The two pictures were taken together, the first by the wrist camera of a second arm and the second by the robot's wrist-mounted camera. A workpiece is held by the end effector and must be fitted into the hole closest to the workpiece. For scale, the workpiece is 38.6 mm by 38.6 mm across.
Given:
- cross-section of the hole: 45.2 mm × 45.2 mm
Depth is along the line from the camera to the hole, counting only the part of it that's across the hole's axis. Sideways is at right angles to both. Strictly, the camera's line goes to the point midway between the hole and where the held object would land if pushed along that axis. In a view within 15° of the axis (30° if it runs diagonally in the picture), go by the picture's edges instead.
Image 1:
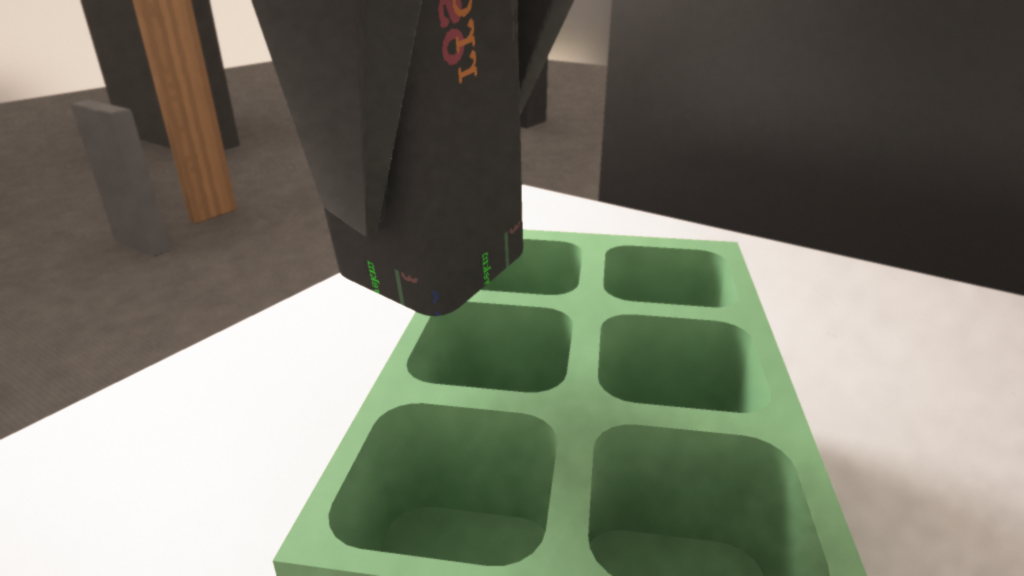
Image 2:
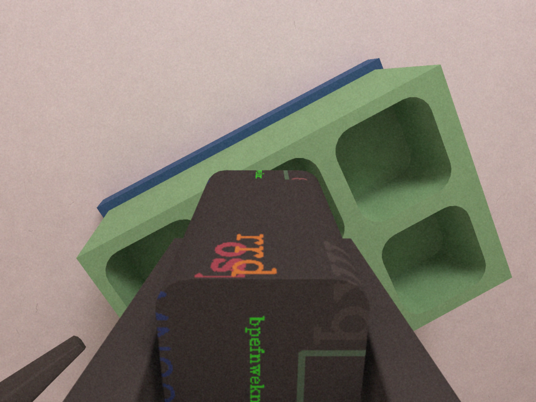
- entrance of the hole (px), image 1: [493, 341]
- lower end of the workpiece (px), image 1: [432, 258]
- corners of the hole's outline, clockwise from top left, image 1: [439, 299], [575, 309], [563, 396], [396, 380]
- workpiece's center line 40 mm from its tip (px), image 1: [413, 114]
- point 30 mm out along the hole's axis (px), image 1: [492, 250]
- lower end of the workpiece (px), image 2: [263, 223]
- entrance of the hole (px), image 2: [284, 220]
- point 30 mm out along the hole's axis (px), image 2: [301, 246]
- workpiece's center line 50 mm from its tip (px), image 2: [262, 305]
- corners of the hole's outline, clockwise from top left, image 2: [212, 200], [309, 149], [351, 238], [261, 287]
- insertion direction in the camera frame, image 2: [-0.16, -0.26, 0.95]
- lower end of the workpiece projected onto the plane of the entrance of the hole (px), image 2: [252, 200]
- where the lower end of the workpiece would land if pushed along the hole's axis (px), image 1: [438, 353]
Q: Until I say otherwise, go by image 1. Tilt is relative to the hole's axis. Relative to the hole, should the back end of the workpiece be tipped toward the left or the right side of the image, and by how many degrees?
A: Toward the right side, 3 degrees
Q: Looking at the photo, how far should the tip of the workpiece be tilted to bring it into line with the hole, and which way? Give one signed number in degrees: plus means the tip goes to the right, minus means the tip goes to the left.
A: -3°
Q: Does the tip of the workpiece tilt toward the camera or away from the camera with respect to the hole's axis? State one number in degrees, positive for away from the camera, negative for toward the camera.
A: 9
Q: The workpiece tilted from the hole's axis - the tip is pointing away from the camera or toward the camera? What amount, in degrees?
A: away, 9°
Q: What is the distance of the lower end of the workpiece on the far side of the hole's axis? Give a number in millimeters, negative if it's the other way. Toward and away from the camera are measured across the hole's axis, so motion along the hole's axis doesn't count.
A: -4.6
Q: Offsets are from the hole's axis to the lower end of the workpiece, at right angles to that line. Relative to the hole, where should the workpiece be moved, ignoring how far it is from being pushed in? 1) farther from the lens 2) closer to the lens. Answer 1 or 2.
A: 1
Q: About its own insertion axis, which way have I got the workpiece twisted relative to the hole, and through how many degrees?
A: Clockwise, through 27 degrees.
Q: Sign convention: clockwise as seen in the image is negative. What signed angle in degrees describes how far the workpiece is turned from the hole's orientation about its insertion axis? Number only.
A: -27
